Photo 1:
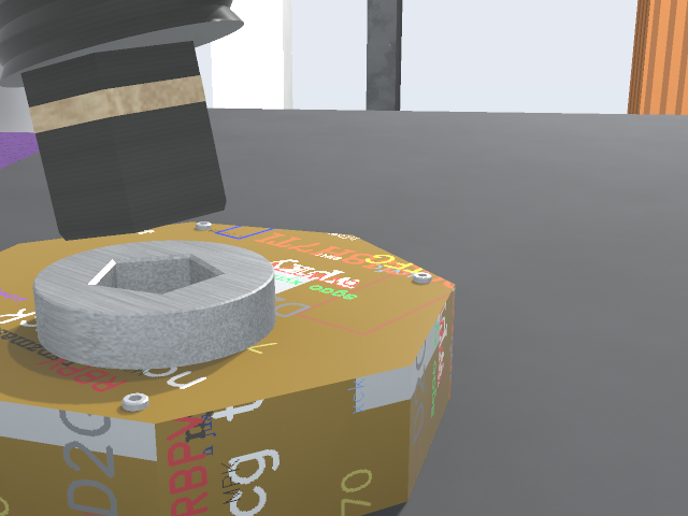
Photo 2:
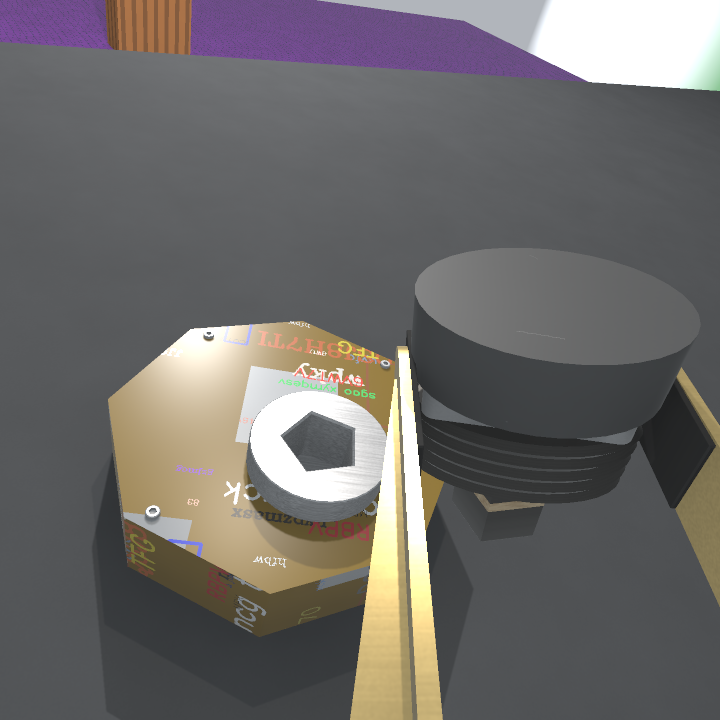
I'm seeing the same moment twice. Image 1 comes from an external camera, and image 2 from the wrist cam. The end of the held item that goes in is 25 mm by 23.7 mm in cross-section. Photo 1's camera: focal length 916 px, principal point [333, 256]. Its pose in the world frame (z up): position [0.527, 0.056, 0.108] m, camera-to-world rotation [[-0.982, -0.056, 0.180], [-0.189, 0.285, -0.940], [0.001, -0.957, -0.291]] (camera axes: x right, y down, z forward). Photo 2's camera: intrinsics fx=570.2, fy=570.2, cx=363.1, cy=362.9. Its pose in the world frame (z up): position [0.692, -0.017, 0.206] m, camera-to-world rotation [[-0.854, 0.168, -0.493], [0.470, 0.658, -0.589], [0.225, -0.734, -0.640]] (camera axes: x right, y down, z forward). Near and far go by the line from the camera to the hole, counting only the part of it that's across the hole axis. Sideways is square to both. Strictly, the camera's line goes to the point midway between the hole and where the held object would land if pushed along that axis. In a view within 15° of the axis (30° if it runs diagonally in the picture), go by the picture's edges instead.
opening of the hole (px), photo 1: [156, 272]
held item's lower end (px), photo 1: [148, 222]
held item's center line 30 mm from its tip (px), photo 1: [104, 22]
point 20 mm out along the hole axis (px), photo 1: [151, 186]
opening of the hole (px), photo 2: [321, 441]
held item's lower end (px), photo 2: [495, 509]
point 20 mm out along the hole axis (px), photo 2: [332, 404]
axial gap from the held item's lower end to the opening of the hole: 29 mm
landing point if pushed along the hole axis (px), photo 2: [463, 557]
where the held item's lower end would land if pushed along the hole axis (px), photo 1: [159, 394]
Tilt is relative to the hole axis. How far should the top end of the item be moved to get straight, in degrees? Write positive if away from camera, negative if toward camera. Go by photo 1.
-10°
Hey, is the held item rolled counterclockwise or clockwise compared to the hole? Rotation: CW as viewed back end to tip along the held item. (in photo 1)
clockwise
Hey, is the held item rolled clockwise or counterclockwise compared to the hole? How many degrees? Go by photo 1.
clockwise, 11 deg
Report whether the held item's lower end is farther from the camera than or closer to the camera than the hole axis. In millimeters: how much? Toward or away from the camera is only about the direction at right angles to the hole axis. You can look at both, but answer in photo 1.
closer, 65 mm
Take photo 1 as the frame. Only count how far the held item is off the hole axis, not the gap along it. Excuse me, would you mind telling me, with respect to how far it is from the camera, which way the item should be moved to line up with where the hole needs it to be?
Farther from the camera
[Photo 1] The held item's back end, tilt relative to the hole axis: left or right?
left
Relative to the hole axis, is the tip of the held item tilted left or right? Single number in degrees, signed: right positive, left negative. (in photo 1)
9
